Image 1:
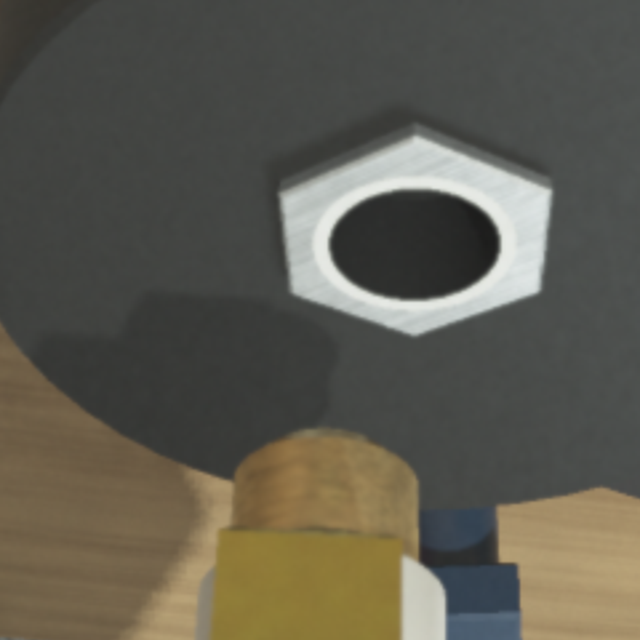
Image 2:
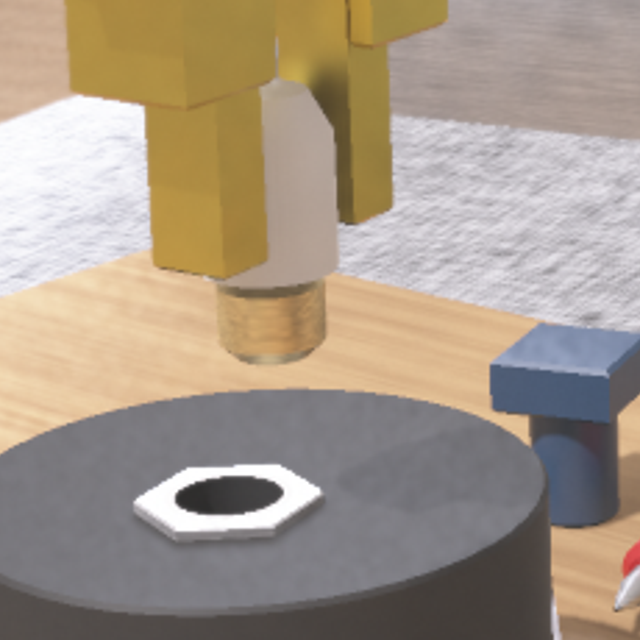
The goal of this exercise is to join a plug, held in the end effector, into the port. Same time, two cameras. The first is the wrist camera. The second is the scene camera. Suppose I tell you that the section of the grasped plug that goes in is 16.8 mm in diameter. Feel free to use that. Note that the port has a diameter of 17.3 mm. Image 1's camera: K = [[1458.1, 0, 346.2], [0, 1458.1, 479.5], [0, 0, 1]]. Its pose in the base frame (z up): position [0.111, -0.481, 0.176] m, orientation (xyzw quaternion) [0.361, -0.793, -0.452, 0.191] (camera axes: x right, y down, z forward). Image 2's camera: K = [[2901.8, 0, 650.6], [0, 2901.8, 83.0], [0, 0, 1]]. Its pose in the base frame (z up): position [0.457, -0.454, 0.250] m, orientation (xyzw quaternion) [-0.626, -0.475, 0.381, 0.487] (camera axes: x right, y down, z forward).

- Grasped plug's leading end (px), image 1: x=326, y=463
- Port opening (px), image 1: x=414, y=247
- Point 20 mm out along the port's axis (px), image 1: x=415, y=414
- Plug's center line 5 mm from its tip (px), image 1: x=324, y=510
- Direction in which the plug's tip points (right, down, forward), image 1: [0.02, -0.85, 0.52]
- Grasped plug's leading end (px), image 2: x=273, y=353
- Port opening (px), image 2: x=228, y=495
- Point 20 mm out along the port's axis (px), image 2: x=222, y=375
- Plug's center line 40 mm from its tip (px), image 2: x=261, y=102
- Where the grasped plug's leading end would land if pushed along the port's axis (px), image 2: x=280, y=498
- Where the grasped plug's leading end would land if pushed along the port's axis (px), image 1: x=333, y=261
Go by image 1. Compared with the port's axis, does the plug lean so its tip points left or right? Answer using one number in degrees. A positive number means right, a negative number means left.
0.0
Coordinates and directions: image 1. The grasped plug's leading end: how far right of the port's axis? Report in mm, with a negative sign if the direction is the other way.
-8.1
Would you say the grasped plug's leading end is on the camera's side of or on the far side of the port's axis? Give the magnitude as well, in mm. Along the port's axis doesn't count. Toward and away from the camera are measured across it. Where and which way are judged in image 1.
Far side, 2.3 mm
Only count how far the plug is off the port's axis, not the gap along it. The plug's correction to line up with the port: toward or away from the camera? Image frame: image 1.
Toward
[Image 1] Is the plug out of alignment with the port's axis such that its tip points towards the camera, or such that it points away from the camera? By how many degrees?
0.0°
